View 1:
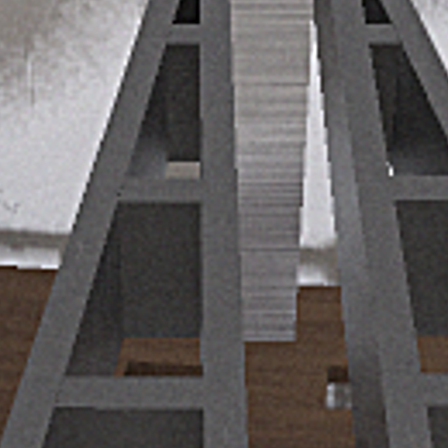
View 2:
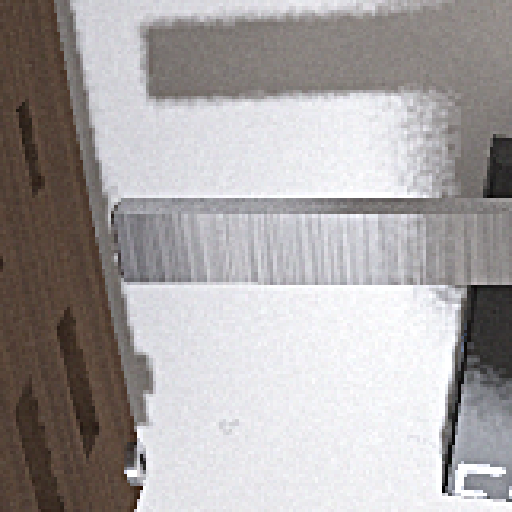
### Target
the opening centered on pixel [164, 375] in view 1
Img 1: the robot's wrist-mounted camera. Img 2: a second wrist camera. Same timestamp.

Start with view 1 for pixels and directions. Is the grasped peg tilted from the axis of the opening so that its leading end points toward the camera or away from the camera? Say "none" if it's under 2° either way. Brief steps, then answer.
If it were straight, the grasped peg would be seen about 47° from end-on
It's seen about 44° from end-on
Its back end leans 47 - 44 = 3° toward the camera, so its leading end points away from the camera
Answer: Away

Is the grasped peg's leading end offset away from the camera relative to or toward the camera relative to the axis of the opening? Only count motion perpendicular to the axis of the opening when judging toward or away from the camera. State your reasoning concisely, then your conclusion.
View 1: leading end at (255, 335), opening at (164, 375)
View 2: leading end at (117, 241), opening at (30, 148)
Let g be the gap along the axis, d the offset away from view 1's camera, and s the offset to the right in view 1
s ≈ 11.3 mm
In view 1 it looks 3.6 mm out along the axis: 0.72 g + 0.69 d - 0.03 s = 3.6
In view 2 it looks 8.6 mm out along the axis: 0.95 g + 0.26 d + 0.15 s = 8.6
Solving: g = 8.0 mm, d = -2.6 mm
Answer: Toward

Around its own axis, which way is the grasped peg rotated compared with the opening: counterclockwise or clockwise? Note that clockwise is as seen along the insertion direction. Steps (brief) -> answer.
Across its leading end, its midline runs from (223, 335) to (288, 335)
Matched to the opening, that would run from (224, 331) to (287, 338)
So it's rolled about 10° counterclockwise
Answer: Counterclockwise

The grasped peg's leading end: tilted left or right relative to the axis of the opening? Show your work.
Leading end at (255, 335)
30 mm back along its center line: (263, 140)
If it were straight, that would be at (244, 131)
The difference has a component of 17.8 px right
At about 9.29 px/mm, that's 17.8 / 9.29 = 1.9 mm
Its back end leans asin(1.9 / 30) = 4° that way, so its leading end points left
Answer: Left
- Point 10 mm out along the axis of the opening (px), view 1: (158, 315)
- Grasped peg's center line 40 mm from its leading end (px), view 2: (480, 241)
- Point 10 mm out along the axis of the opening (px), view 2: (117, 138)
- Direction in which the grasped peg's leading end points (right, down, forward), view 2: [-1.00, 0.00, 0.00]
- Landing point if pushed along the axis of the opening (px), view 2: (49, 247)
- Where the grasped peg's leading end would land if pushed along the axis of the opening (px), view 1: (258, 382)

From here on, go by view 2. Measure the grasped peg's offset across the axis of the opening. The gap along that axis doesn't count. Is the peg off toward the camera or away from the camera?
away from the camera

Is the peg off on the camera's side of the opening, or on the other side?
the other side

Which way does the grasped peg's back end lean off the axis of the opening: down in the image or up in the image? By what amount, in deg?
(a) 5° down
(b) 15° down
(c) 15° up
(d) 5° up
a
